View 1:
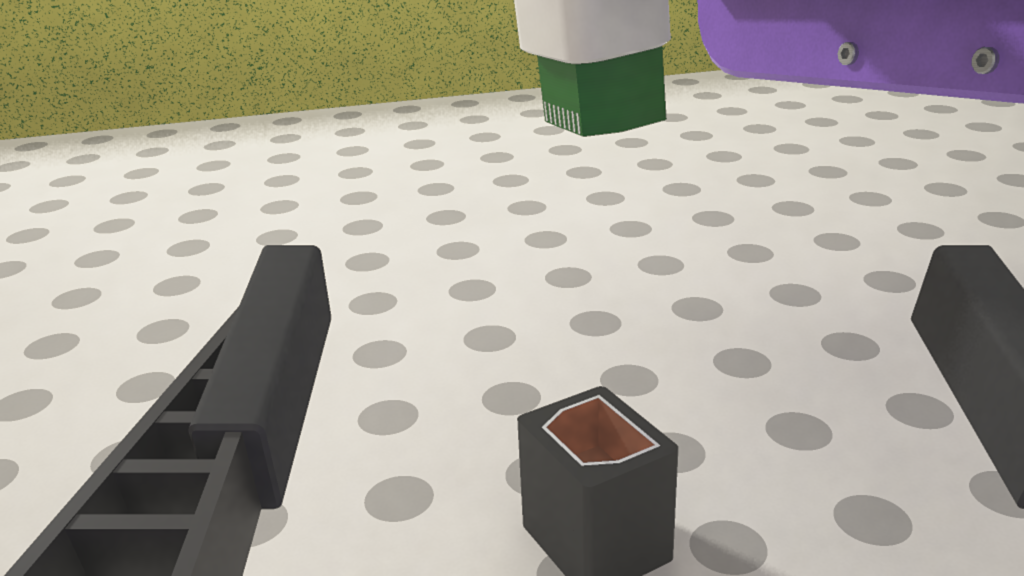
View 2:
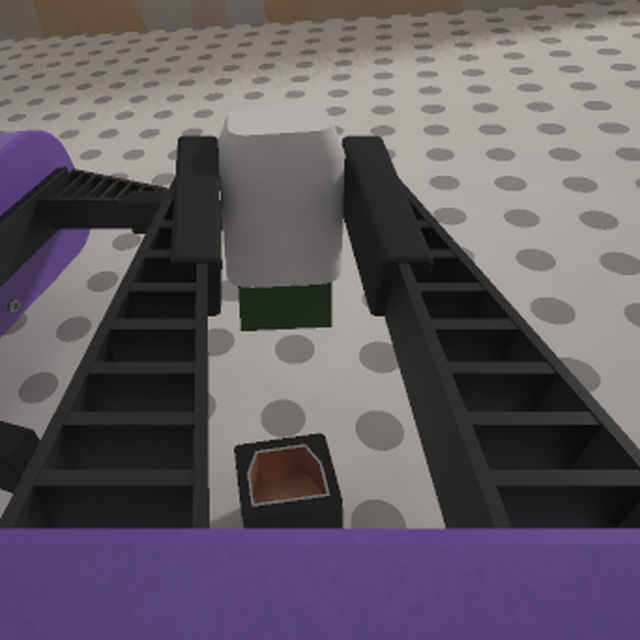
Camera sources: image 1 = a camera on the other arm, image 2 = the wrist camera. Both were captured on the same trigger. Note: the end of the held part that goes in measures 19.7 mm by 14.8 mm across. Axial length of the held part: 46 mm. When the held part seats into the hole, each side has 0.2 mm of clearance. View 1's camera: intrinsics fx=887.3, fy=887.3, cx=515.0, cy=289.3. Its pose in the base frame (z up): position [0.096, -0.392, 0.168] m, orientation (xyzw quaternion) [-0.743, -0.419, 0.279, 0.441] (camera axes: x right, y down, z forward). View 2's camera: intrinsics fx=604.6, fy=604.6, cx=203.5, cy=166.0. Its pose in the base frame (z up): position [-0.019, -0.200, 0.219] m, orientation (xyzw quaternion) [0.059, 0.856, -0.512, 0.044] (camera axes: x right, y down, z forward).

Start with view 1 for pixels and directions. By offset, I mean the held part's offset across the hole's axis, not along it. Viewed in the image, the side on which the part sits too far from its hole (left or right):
Right
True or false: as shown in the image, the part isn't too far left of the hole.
True
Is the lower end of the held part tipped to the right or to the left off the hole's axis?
right
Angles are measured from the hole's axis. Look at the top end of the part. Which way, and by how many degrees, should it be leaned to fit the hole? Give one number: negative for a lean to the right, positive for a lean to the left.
-5°
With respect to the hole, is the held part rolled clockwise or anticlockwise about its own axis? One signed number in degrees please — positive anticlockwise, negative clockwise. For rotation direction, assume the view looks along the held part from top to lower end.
-4
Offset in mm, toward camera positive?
-4.8 mm
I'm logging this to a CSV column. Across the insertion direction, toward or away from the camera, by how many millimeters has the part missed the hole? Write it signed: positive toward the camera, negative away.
-4.8
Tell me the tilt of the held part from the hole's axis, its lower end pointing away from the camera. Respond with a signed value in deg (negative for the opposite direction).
-1
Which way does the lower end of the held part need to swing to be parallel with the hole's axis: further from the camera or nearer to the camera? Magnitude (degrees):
further, 1°
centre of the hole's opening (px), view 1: [595, 432]
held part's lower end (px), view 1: [599, 120]
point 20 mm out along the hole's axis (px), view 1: [595, 348]
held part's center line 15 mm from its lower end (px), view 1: [591, 33]
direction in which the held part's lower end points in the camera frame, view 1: [0.13, 0.89, 0.43]
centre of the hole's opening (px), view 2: [285, 473]
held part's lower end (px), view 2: [282, 308]
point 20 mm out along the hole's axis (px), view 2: [280, 426]
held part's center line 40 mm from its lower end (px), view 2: [278, 147]
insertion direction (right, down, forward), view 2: [0.14, 0.87, 0.47]
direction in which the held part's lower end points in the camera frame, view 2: [0.07, 0.91, 0.42]
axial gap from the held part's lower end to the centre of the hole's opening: 63.9 mm
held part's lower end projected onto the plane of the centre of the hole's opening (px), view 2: [299, 483]
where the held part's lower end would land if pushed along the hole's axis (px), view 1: [600, 418]
